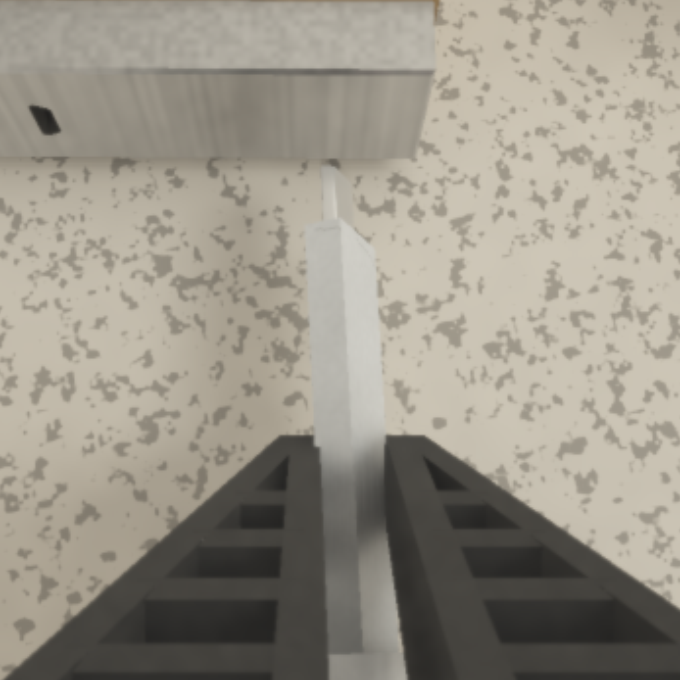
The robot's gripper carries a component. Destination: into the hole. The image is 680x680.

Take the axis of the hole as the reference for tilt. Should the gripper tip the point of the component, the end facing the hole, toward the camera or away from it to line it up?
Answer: Toward the camera

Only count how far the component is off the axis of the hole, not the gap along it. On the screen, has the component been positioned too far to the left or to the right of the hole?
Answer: It has been positioned too far to the right.

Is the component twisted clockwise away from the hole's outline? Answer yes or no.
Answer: No

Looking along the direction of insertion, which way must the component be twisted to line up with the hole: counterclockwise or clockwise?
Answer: clockwise

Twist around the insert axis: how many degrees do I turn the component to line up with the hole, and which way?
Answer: 23.7°, clockwise

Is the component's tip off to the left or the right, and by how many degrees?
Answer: The left, 2.3°

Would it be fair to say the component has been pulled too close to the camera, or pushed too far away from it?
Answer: pulled

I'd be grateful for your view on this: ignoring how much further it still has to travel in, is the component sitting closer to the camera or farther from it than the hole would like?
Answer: closer

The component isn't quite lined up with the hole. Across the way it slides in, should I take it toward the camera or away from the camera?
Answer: away
